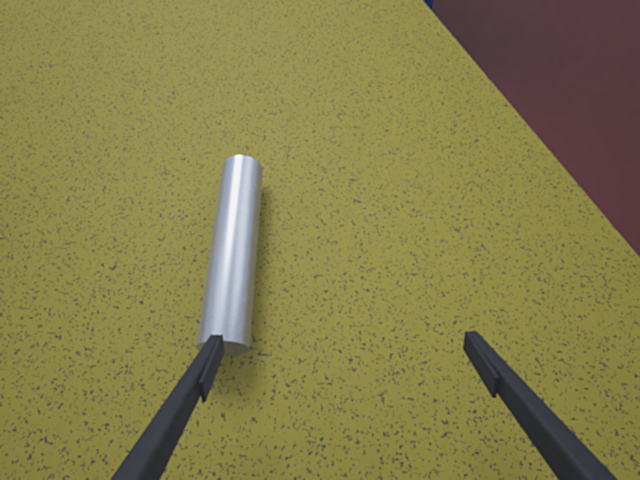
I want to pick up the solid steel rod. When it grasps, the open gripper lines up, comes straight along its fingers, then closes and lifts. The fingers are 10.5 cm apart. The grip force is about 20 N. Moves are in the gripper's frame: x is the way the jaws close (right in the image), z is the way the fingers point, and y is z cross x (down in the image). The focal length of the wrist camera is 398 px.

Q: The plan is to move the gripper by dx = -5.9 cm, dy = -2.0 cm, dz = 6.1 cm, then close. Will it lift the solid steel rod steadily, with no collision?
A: Yes
